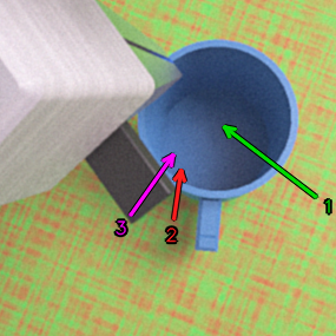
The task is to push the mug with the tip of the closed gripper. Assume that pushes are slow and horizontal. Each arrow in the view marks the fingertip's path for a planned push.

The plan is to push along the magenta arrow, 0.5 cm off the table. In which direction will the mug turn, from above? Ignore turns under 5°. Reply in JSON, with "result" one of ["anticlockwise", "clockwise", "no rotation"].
{"result": "clockwise"}
